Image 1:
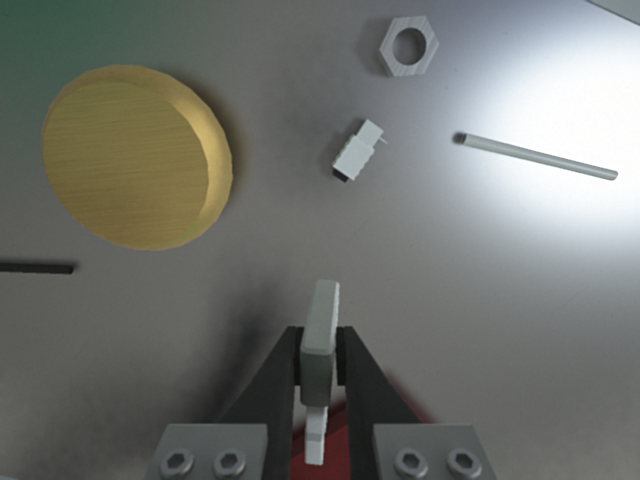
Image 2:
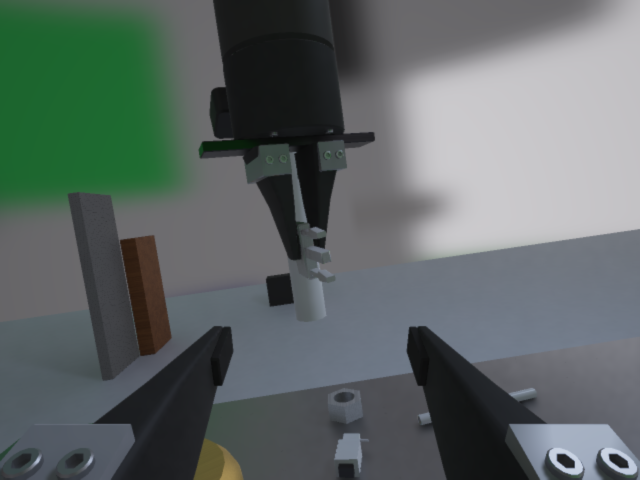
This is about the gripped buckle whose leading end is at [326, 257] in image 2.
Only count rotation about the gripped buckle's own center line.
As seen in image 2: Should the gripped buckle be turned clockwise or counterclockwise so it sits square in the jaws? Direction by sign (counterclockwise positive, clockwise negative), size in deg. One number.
-6
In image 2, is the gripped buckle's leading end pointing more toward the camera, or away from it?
toward
